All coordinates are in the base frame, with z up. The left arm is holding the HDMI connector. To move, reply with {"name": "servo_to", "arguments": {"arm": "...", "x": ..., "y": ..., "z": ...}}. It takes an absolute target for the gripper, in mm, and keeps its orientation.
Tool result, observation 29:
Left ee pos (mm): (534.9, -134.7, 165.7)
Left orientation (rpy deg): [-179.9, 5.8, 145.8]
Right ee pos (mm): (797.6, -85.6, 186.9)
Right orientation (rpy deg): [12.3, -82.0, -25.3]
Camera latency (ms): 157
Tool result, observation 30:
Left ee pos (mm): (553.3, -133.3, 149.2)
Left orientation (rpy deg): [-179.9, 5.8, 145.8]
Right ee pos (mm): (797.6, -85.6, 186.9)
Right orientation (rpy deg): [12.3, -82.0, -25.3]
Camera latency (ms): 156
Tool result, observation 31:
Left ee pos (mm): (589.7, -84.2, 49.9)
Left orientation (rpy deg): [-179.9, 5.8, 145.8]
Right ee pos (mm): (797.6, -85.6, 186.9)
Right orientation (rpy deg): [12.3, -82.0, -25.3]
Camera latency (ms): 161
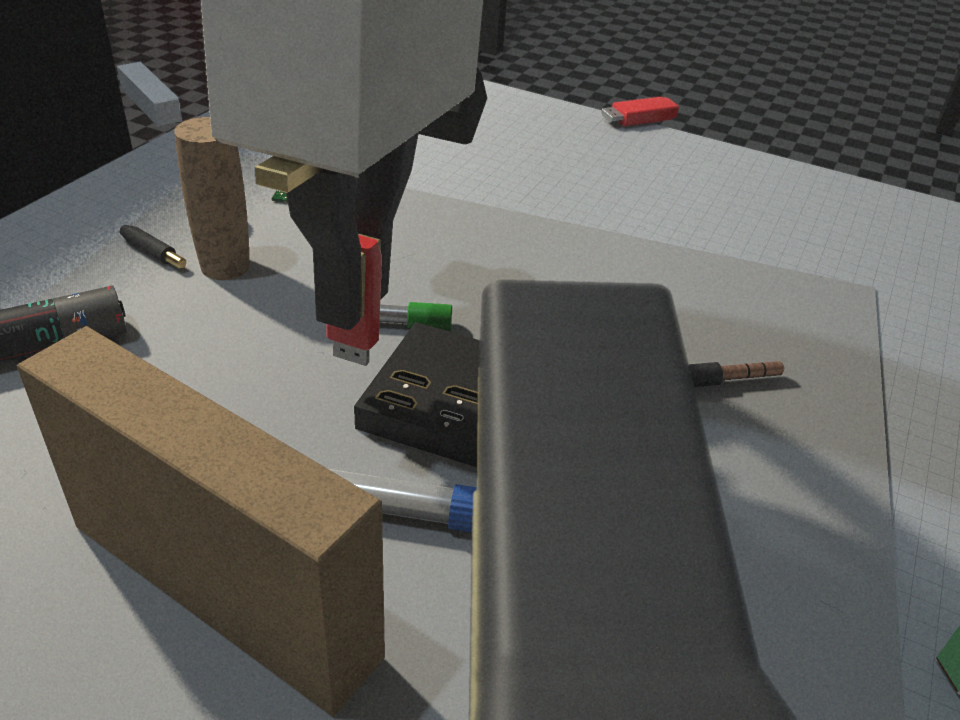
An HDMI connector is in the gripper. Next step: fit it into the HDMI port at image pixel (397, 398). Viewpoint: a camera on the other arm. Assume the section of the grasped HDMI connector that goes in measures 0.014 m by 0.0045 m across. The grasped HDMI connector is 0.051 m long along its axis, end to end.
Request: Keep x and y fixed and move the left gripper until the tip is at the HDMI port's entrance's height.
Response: {"name": "servo_to", "arguments": {"arm": "left", "x": 589.7, "y": -84.2, "z": 36.2}}
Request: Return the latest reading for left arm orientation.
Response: [-179.9, 5.8, 145.8]
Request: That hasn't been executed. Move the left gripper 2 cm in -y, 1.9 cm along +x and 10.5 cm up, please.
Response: {"name": "servo_to", "arguments": {"arm": "left", "x": 608.7, "y": -104.2, "z": 154.9}}
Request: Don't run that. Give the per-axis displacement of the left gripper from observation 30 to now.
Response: (36.4, 49.1, -99.3)
